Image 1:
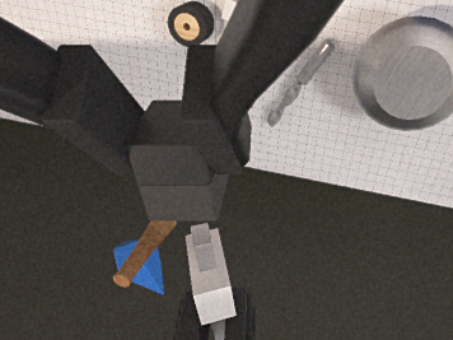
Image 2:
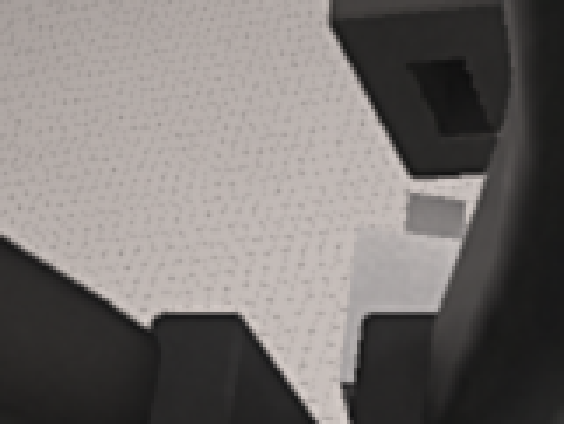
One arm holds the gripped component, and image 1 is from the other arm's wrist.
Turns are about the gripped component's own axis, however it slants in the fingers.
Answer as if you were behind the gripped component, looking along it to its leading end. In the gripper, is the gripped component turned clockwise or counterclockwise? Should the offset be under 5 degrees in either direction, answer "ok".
clockwise

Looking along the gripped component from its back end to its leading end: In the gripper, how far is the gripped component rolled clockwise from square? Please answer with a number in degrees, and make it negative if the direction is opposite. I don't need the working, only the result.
13

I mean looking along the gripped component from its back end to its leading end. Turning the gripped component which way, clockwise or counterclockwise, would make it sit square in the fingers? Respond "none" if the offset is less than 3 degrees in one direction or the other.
counterclockwise

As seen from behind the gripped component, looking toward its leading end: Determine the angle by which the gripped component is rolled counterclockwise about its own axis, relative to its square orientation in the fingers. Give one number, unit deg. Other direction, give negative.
-13
